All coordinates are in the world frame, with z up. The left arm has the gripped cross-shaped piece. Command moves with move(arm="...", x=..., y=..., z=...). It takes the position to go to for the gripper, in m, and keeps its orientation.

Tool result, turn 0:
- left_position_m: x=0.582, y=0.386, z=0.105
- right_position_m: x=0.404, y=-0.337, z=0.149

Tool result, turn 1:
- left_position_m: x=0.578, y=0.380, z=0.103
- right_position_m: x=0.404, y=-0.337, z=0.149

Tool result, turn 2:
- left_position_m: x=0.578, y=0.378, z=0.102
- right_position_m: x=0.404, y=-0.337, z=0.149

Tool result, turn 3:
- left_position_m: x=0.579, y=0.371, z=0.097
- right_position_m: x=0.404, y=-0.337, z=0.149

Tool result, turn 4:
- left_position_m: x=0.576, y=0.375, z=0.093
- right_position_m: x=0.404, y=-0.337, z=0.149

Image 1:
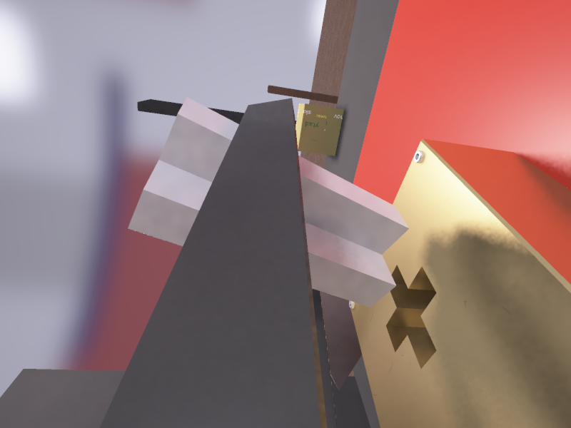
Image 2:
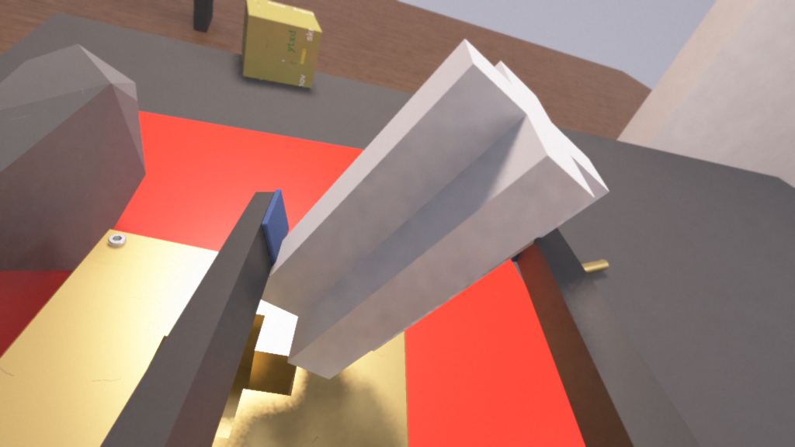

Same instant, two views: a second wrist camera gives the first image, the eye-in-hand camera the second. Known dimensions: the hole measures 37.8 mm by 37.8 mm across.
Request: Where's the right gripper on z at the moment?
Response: 0.149 m
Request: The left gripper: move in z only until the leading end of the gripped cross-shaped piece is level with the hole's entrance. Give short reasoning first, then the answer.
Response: Now at x=0.576, y=0.375, z=0.093
Move by x=0.000, y=0.000, z=-0.022
x: 0.576 + 0.000 = 0.576
y: 0.375 + 0.000 = 0.375
z: 0.093 - 0.022 = 0.071
Answer: move(arm="left", x=0.576, y=0.375, z=0.071)
